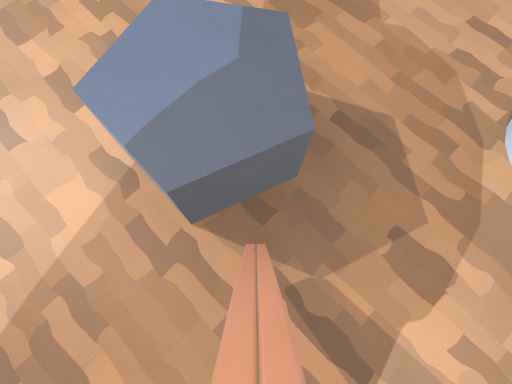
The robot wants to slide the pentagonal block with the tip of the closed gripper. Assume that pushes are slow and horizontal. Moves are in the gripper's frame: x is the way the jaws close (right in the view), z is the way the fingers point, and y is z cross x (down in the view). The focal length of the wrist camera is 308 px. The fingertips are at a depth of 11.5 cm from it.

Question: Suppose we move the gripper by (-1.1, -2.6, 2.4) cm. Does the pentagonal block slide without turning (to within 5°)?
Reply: Yes.
